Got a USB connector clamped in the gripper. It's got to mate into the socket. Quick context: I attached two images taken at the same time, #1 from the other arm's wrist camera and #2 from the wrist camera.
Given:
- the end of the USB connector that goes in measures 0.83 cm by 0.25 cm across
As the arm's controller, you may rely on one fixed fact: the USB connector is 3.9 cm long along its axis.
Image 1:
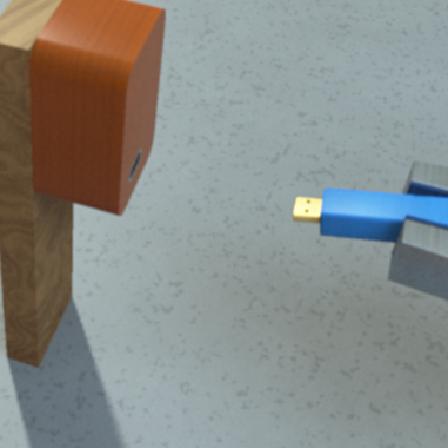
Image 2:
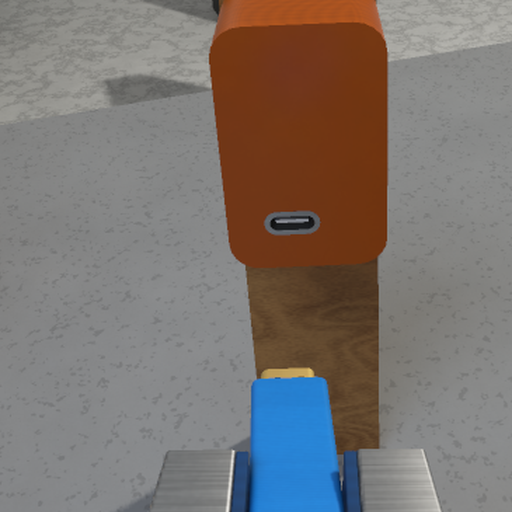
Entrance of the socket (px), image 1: (135, 165)
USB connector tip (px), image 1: (294, 208)
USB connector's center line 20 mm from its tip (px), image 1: (373, 216)
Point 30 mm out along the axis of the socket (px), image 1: (242, 194)
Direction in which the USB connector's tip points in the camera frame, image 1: [-0.95, -0.08, 0.30]
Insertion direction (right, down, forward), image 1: [-0.94, -0.26, 0.21]
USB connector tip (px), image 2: (287, 374)
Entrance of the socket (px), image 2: (292, 223)
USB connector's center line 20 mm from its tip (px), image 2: (292, 454)
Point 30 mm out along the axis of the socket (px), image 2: (290, 317)
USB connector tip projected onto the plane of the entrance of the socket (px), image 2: (290, 223)
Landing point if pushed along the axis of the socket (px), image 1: (134, 165)
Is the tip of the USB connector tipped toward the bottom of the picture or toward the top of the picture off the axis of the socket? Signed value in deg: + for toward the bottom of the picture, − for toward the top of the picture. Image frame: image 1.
10
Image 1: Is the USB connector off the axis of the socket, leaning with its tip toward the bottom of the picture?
Yes
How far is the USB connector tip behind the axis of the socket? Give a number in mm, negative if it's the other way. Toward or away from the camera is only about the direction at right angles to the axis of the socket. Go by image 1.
0
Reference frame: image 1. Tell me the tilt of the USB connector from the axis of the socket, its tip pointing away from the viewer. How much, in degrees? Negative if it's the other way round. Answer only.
6
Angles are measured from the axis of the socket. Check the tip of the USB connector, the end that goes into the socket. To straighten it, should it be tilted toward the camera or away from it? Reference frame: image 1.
Toward the camera
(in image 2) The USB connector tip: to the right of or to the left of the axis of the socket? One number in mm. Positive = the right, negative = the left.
0
